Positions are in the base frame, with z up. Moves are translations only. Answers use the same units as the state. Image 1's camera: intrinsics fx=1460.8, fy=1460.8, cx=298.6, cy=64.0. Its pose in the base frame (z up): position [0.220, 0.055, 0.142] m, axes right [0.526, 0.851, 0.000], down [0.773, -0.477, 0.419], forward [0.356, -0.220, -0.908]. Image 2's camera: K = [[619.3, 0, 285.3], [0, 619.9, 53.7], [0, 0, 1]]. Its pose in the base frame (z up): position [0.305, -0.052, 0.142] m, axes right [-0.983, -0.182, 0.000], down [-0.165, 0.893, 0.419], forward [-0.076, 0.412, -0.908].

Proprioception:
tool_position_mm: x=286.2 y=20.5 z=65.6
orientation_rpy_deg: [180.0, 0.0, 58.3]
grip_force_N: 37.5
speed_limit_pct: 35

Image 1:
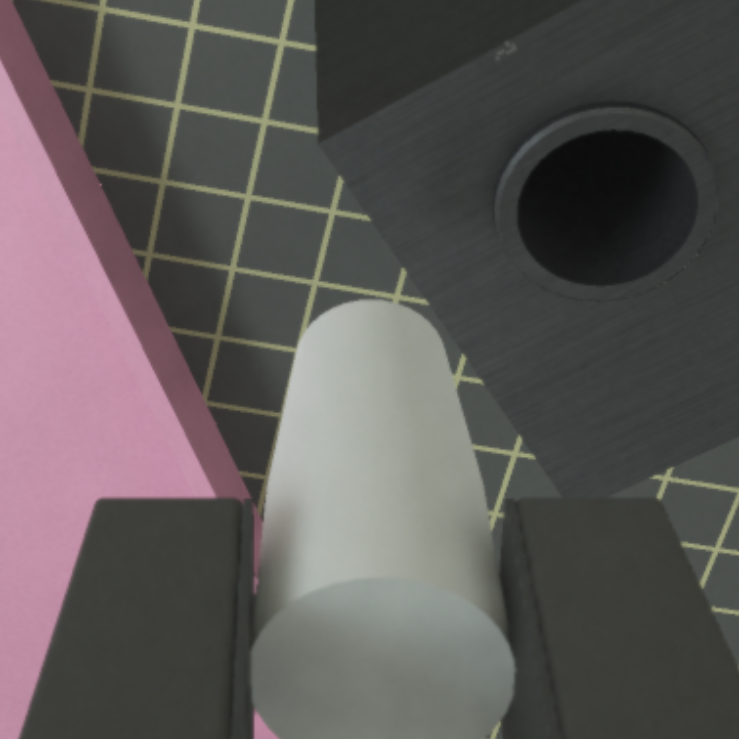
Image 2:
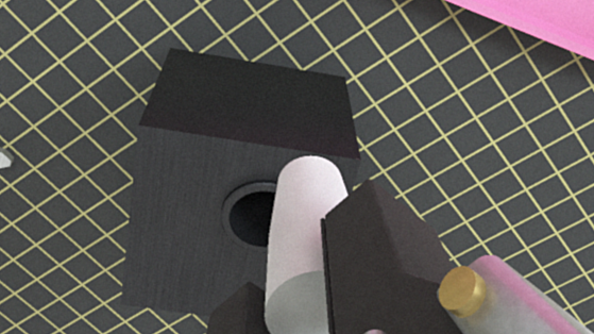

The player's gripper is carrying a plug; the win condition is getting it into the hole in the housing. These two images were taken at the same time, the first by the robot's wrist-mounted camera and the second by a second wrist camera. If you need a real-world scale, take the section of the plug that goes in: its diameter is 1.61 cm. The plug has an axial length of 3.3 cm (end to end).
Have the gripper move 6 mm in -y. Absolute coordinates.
x=286.2 y=14.5 z=65.6
